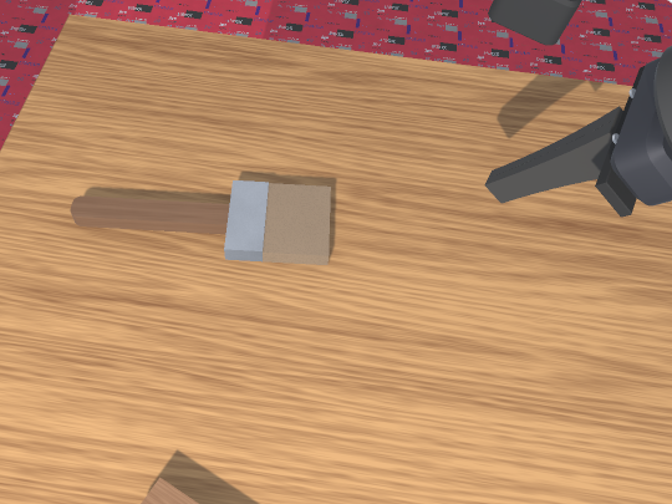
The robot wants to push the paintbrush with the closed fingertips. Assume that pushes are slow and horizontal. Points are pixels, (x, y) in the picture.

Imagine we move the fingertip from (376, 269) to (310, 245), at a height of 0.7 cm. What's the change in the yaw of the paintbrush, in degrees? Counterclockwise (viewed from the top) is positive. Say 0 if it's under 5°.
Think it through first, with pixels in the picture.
In the picture, it goes mostly left.
The center of mass is at (233, 219).
The push's line passes through the center of mass.
Pushing left, through the center of mass, slides it with almost no turn.
Answer: 0
